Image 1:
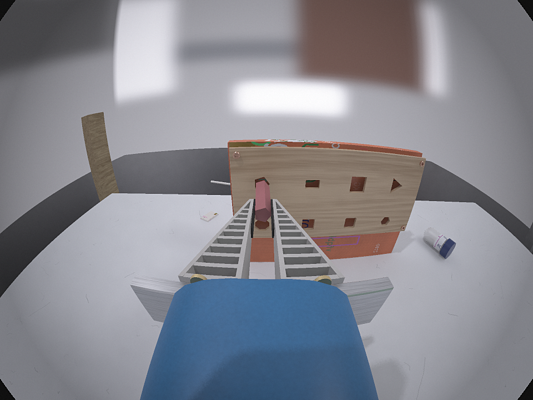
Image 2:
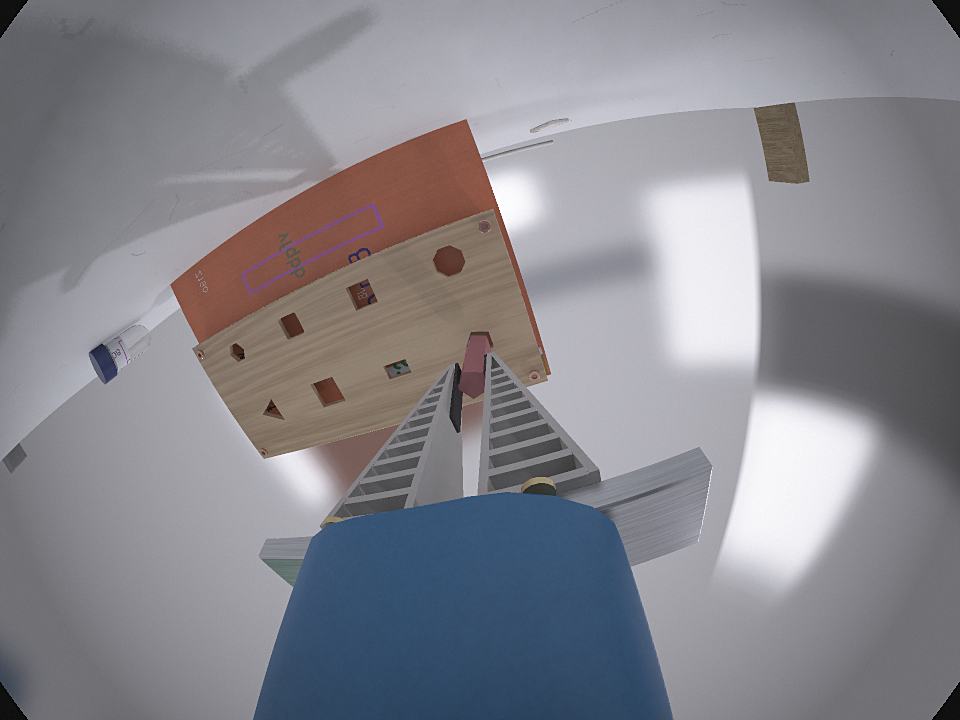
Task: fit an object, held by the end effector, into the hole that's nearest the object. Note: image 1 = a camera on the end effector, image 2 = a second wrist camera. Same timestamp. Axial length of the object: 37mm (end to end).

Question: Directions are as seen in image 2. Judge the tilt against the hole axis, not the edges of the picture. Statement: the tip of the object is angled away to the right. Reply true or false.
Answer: true
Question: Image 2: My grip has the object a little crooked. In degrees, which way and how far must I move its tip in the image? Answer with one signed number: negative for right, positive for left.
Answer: 3°
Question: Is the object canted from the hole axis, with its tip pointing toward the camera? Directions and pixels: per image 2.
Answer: no
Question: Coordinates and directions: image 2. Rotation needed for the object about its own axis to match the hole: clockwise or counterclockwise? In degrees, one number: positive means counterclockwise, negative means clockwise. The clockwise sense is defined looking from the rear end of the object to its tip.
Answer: 1
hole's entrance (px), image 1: (261, 184)
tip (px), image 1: (262, 186)
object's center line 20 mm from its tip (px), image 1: (262, 200)
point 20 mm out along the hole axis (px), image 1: (261, 195)
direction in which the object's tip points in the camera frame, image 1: [-0.03, -0.52, 0.85]
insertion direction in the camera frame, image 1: [-0.01, -0.45, 0.89]
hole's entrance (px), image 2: (479, 342)
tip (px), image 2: (478, 345)
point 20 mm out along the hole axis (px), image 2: (480, 363)
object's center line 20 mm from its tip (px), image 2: (476, 364)
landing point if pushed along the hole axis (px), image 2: (478, 341)
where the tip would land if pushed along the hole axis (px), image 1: (262, 184)
